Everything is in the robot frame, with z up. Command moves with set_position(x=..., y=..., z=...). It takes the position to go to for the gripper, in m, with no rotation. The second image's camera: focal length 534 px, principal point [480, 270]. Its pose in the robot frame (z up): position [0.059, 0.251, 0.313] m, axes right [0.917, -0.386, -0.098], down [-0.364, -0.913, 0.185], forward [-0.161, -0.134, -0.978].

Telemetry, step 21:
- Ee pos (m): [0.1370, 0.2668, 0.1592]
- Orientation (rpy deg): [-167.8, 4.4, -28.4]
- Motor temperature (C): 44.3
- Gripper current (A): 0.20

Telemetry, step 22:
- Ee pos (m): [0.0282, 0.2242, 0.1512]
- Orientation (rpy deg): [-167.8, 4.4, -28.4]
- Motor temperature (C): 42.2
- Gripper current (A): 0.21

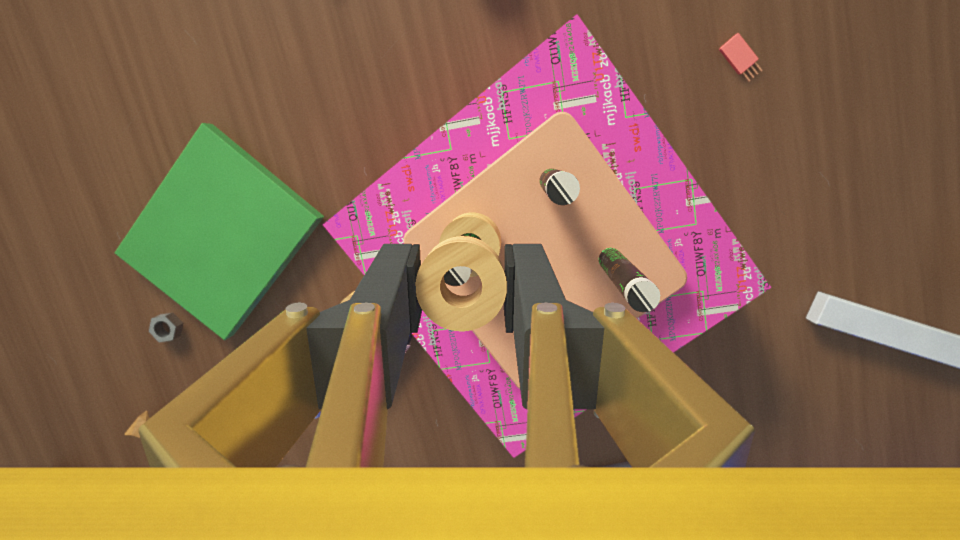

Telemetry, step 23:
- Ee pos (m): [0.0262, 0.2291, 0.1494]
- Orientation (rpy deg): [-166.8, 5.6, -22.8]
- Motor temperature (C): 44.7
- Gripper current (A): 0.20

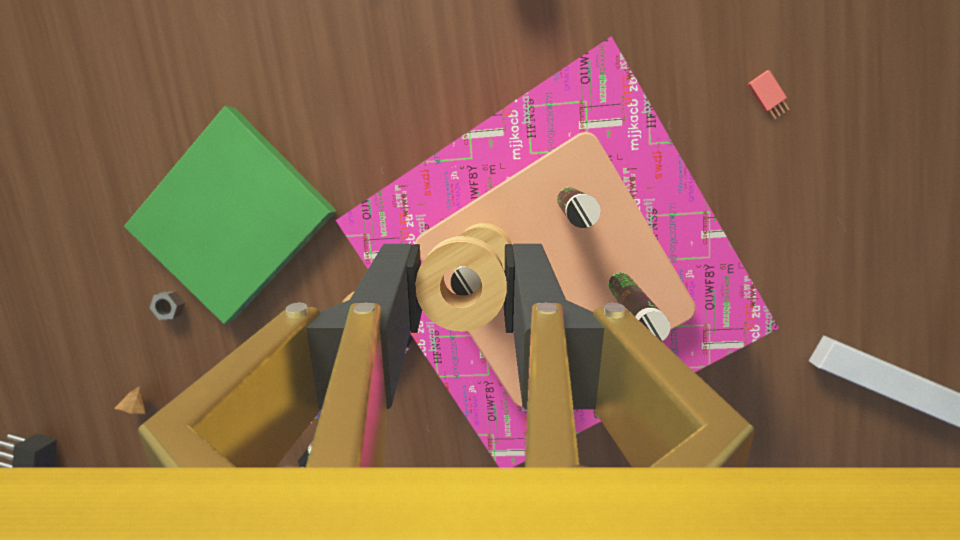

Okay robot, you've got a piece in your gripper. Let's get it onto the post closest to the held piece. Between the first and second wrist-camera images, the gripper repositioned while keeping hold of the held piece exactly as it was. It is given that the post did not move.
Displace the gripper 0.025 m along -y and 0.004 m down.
set_position(x=0.0262, y=0.2041, z=0.1454)
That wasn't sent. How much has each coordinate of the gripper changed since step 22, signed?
[-0.0020, 0.0049, -0.0018]
